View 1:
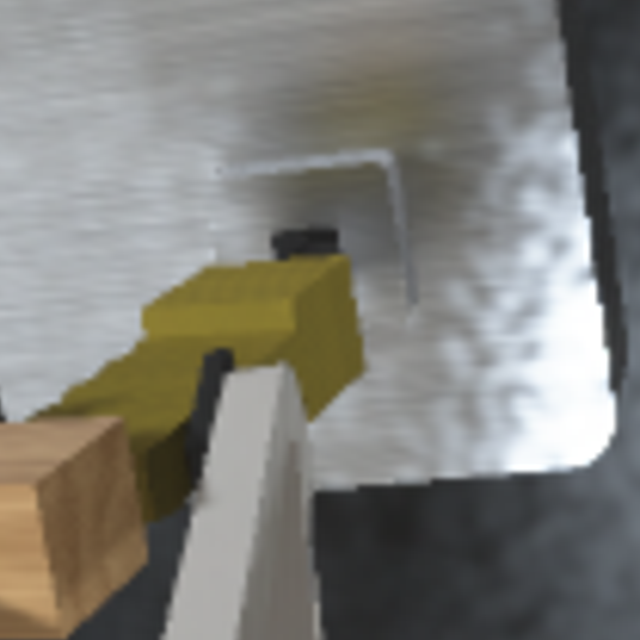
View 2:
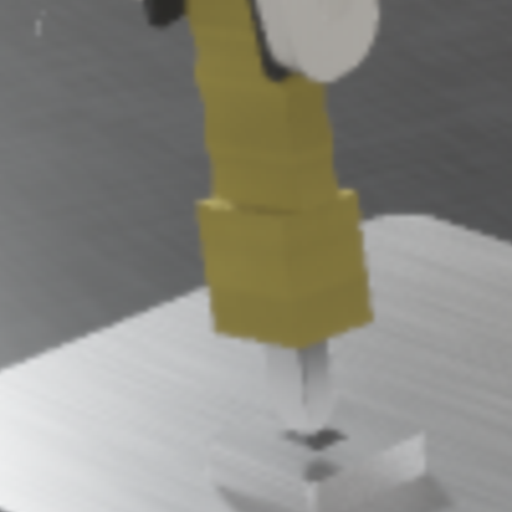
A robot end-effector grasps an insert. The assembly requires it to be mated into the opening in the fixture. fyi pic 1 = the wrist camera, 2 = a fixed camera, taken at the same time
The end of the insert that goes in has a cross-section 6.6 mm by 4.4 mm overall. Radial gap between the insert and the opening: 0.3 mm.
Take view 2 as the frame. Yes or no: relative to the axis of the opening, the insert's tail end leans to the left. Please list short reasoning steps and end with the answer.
Tip at [307, 429]
30 mm back along its center line: [274, 182]
If it were straight, that would be at [284, 191]
The difference has a component of 9.5 px to the left
At about 8.84 px/mm, that's 9.5 / 8.84 = 1.1 mm
Its tail end leans asin(1.1 / 30) = 2° that way, so its tip points to the right
Answer: Yes

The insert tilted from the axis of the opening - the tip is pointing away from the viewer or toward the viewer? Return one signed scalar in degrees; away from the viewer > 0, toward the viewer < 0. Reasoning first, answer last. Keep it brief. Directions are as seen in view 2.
Tip at [307, 429]
30 mm back along its center line: [274, 182]
If it were straight, that would be at [284, 191]
The difference has a component of 13.0 px away from the viewer
At about 3.22 px/mm, that's 13.0 / 3.22 = 4.0 mm
Its tail end leans asin(4.0 / 30) = 8° that way, so its tip points toward the viewer
Answer: -8

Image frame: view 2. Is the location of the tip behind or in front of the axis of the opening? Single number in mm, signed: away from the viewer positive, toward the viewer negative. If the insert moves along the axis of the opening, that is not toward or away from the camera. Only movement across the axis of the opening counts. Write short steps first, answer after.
View 2: tip at [307, 429], opening at [313, 435]
View 1: tip at [329, 284], opening at [306, 252]
Let g be the gap along the axis, d the offset away from view 2's camera, and s the offset to the right in view 2
s ≈ -0.6 mm
In view 2 it looks 0.9 mm out along the axis: 0.91 g + 0.42 d = 0.9
In view 1 it looks 3.8 mm across the axis (right is positive): -0.99 d - 0.1 s = 3.8
Solving: g = 2.7 mm, d = -3.8 mm
Answer: -3.8
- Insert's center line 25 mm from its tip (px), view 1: [237, 355]
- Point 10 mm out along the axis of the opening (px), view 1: [284, 281]
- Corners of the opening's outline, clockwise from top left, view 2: [276, 435], [309, 420], [350, 436], [317, 451]
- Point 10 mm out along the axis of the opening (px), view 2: [306, 358]
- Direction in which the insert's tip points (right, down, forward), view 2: [0.09, 0.97, 0.23]
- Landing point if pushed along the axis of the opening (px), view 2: [309, 450]
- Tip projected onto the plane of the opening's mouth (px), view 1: [334, 276]
